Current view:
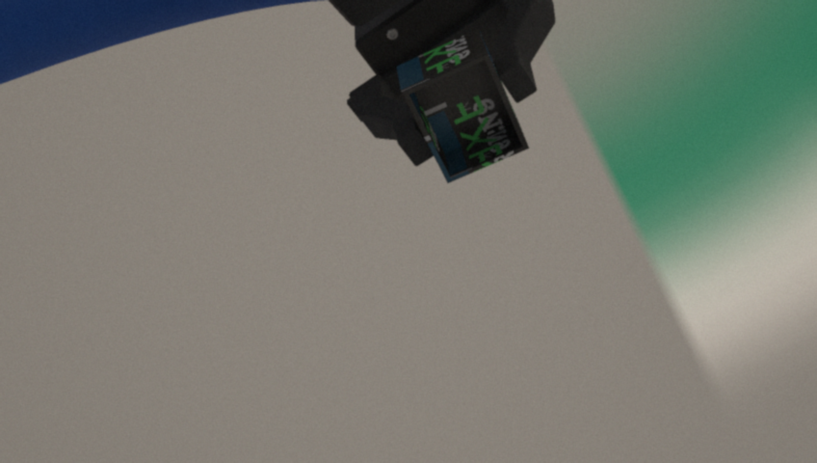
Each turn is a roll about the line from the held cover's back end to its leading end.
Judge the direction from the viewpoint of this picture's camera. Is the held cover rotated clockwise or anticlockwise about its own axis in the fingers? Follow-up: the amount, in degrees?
Clockwise, 10 degrees
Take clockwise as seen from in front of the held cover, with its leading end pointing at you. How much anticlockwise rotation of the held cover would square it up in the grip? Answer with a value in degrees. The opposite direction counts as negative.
+10
